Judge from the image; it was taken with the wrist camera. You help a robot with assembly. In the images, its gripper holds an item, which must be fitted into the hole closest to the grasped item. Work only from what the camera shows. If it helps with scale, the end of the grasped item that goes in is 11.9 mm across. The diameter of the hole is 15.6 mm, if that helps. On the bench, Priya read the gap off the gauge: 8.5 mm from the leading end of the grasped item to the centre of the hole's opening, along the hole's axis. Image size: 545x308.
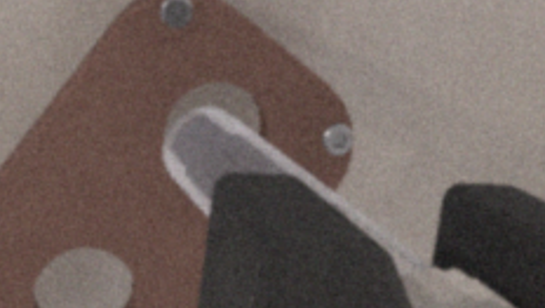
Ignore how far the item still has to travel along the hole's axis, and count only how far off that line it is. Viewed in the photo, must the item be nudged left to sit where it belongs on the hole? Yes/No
No
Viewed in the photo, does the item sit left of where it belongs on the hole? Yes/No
Yes
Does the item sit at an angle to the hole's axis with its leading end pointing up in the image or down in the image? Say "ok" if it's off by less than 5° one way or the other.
ok
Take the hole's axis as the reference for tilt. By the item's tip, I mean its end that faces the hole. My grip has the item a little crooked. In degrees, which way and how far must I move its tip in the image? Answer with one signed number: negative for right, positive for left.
-5°
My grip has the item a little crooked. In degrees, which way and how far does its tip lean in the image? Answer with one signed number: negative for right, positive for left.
5°
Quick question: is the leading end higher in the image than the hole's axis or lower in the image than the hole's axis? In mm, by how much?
higher, 0.3 mm
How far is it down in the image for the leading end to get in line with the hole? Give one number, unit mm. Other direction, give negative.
0.3
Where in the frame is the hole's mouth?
[216, 135]
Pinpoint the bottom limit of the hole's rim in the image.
[212, 186]
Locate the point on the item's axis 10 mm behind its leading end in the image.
[222, 164]
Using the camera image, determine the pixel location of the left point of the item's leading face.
[165, 147]
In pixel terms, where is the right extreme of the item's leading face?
[239, 147]
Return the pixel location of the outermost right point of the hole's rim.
[267, 135]
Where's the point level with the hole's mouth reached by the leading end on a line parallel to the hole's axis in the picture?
[193, 132]
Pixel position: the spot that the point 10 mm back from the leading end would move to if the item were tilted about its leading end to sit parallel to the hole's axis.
[215, 166]
